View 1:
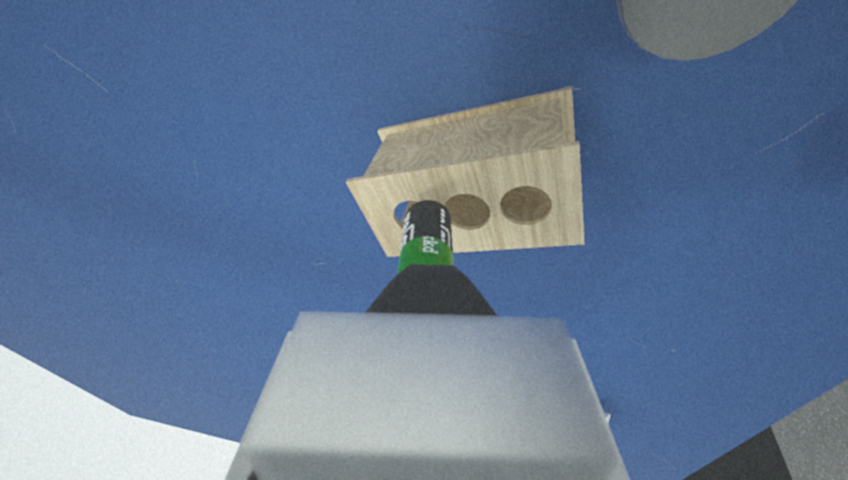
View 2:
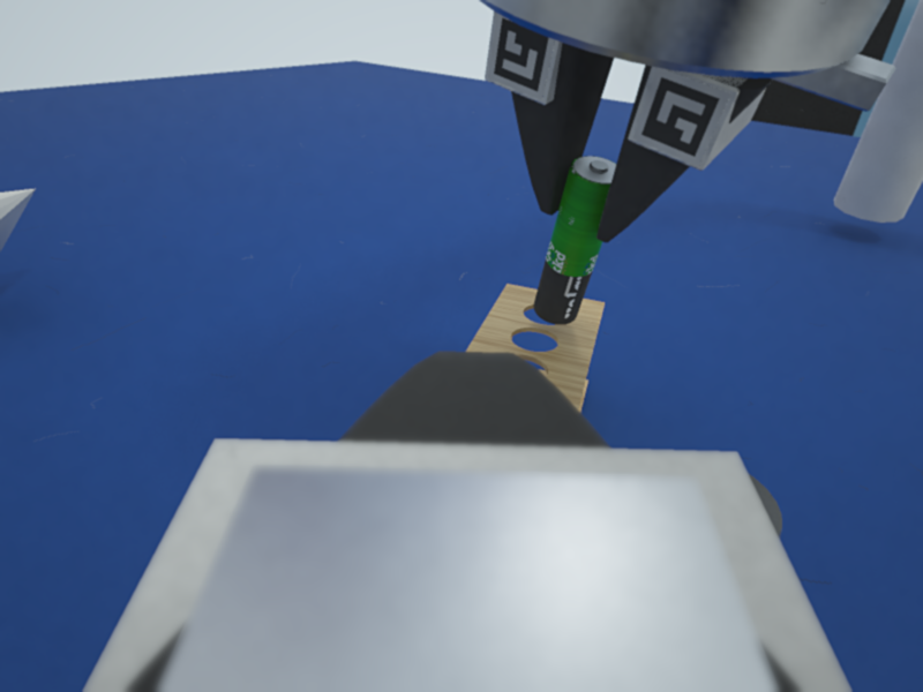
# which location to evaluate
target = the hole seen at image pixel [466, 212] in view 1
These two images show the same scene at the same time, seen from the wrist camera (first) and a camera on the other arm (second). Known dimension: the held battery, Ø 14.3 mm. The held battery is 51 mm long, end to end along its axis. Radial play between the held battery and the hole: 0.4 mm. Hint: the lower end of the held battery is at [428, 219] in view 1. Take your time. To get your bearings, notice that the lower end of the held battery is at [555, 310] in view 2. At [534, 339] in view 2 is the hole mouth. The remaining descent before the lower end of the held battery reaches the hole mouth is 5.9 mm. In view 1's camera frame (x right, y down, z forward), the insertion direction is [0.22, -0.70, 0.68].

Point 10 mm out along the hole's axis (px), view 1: [461, 234]
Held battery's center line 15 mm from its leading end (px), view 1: [426, 248]
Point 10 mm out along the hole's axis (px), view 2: [539, 310]
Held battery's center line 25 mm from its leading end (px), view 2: [574, 246]
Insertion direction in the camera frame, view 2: [-0.07, 0.86, 0.51]
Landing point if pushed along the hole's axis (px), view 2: [552, 326]
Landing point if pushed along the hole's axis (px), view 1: [432, 207]
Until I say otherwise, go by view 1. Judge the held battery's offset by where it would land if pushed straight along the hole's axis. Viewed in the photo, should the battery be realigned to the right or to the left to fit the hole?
Right
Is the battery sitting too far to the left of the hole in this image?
Yes
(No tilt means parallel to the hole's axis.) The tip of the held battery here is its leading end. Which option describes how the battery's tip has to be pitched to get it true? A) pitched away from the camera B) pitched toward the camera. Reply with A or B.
B
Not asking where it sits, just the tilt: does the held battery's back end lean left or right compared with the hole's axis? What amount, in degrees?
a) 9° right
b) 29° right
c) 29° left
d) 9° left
a
